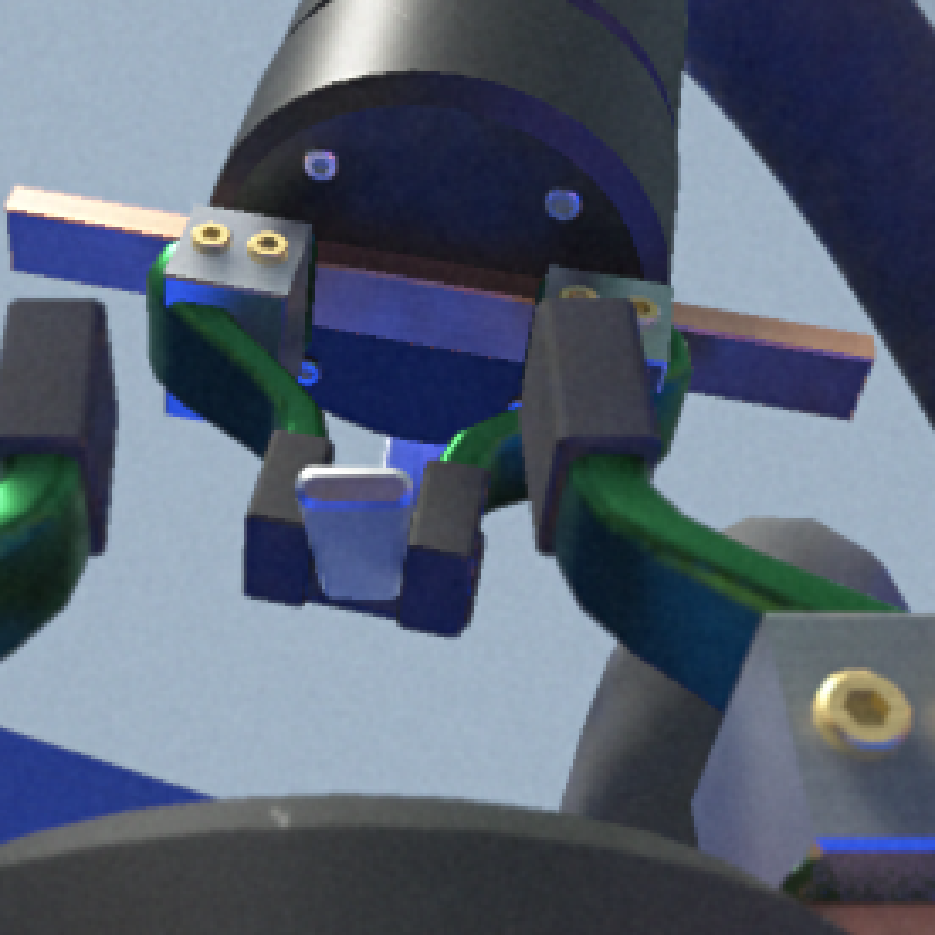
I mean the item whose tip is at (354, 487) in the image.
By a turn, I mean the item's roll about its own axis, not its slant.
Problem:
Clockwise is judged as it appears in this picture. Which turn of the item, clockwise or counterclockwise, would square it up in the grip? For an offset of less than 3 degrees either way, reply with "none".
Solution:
Clockwise
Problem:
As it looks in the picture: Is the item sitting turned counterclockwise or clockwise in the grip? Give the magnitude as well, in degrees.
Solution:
11 degrees counterclockwise
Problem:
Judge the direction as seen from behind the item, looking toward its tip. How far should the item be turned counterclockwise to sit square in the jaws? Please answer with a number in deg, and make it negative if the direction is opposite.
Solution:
11
